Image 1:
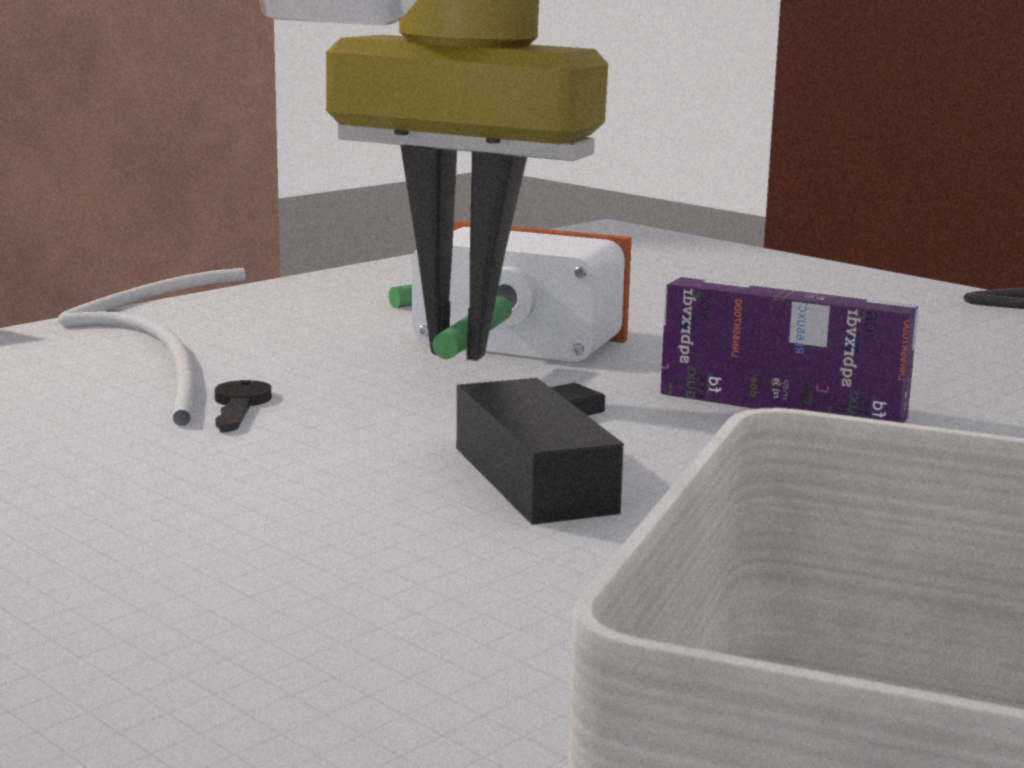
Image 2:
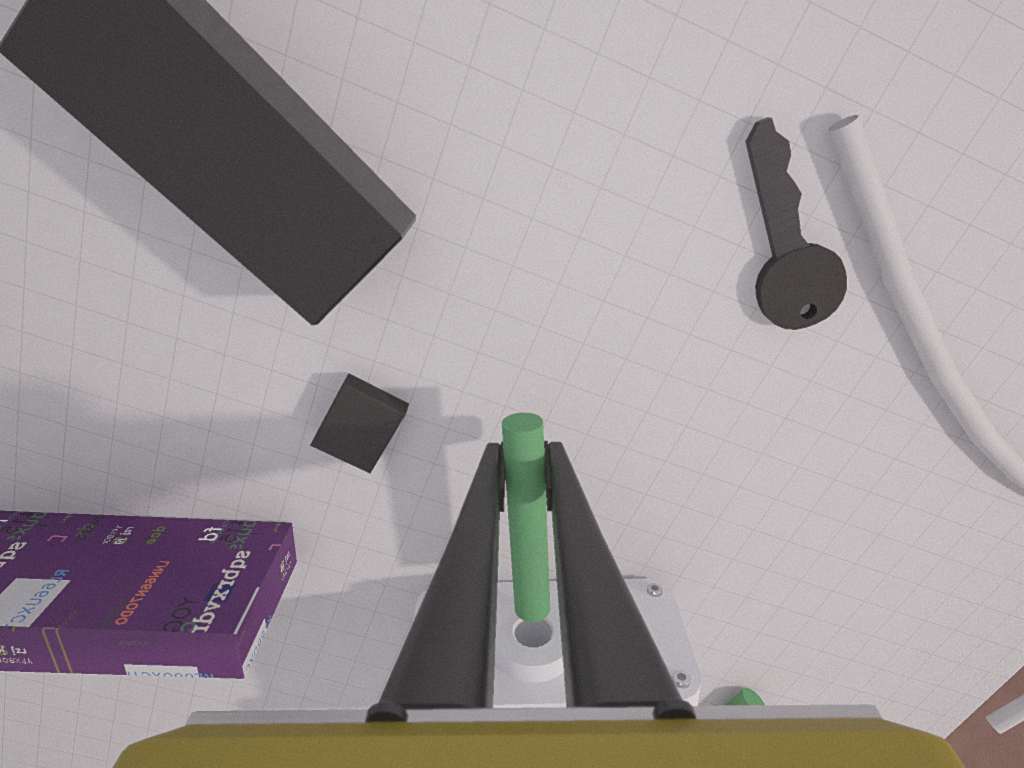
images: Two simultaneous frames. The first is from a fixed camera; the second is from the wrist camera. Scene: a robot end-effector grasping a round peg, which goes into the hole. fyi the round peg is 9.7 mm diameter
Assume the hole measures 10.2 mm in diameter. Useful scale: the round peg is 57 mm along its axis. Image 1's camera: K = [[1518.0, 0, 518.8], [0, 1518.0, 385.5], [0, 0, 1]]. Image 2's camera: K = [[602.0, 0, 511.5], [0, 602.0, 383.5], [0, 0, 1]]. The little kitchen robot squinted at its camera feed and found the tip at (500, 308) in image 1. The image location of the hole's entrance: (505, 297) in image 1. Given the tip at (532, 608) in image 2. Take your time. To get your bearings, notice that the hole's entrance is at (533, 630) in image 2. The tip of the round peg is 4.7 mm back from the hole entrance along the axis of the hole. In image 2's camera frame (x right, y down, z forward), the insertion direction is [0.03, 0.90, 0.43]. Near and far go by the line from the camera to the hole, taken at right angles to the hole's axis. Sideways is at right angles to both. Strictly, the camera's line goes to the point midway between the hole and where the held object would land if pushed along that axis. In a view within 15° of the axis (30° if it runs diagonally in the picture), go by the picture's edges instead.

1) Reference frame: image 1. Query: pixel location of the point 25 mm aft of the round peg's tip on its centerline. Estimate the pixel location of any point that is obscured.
(477, 324)
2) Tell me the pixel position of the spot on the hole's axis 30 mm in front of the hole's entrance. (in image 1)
(475, 314)
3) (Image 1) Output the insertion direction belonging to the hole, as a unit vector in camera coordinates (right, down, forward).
[0.36, -0.26, 0.90]
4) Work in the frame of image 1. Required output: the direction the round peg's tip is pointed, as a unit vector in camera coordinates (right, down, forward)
[0.33, -0.28, 0.90]
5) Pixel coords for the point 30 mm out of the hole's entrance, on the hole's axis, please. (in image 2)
(531, 542)
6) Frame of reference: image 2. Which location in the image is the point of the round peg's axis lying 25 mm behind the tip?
(528, 534)
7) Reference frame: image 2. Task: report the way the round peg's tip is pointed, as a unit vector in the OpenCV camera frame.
[0.06, 0.91, 0.42]
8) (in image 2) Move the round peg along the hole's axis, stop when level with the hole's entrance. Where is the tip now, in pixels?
(532, 620)
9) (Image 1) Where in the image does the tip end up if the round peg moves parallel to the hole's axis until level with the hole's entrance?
(504, 305)
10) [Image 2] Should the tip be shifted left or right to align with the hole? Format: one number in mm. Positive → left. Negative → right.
-0.1
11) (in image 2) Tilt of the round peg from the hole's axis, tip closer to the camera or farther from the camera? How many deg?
1° closer
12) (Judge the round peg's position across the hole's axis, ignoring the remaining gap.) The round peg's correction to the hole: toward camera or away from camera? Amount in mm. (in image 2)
Toward camera, 3.3 mm.
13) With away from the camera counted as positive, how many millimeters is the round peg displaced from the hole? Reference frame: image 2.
3.3 mm
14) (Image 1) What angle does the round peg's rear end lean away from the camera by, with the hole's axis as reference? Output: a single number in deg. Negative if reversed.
-1
